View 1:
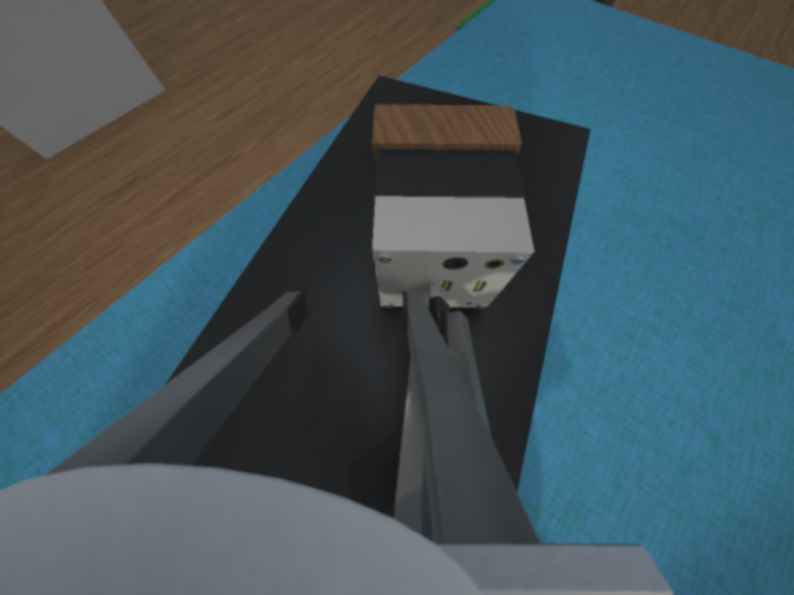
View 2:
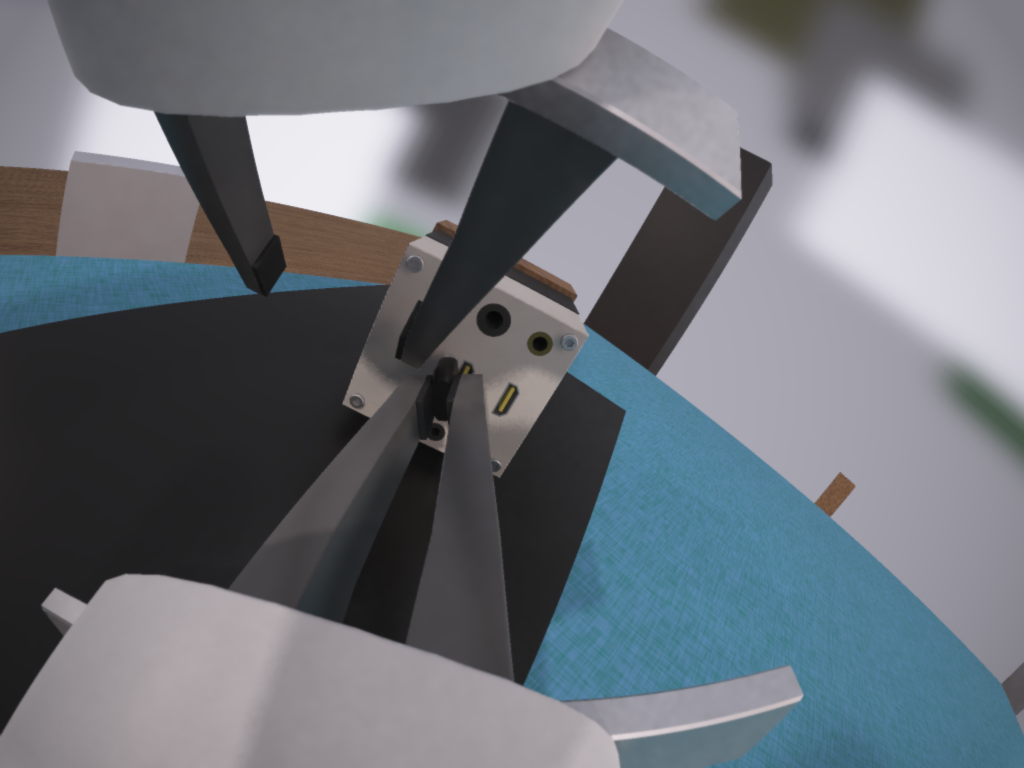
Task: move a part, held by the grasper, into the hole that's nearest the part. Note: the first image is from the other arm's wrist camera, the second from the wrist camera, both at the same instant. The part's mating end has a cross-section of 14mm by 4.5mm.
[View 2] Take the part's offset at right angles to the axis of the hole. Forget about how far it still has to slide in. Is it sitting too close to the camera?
Yes

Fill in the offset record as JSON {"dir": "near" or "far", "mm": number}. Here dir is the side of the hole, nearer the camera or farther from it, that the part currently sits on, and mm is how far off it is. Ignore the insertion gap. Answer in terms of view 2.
{"dir": "near", "mm": 2.7}

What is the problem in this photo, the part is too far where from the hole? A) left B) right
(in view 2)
A

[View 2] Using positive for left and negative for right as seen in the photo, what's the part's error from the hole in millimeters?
+4.4 mm

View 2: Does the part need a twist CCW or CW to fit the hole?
It needs a 28.6° twist CW.

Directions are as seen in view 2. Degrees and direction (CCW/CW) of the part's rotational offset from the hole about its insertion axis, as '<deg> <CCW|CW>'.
28.6 CCW
